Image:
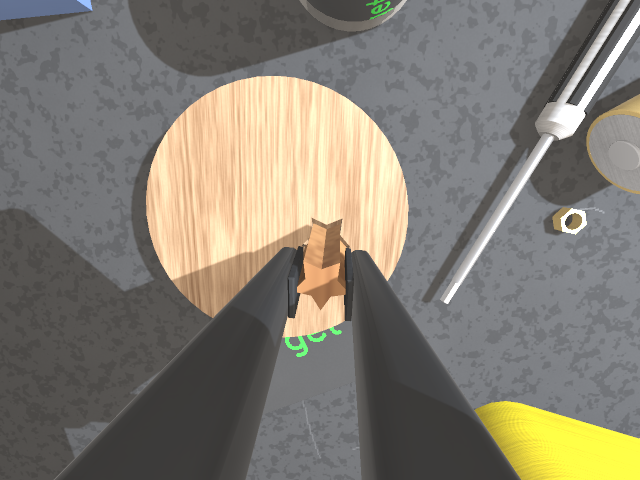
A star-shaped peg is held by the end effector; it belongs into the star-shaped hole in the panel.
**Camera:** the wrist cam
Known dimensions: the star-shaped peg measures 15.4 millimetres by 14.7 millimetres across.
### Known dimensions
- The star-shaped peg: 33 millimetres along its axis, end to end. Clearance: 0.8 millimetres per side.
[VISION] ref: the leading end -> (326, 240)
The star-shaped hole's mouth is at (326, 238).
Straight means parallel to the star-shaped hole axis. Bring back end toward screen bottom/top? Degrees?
Toward screen top, 7°
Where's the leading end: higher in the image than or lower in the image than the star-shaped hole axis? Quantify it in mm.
Lower, 0.2 mm
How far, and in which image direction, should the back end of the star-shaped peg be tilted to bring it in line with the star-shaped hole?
2° to the right
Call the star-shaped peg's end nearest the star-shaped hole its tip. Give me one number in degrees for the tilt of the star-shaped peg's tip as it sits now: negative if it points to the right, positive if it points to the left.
-2°
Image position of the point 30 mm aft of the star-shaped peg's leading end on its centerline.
(321, 278)
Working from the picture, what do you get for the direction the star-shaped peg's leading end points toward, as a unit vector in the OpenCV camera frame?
[0.06, -0.35, 0.94]
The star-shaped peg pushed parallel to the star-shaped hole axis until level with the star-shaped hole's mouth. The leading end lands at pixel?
(326, 239)
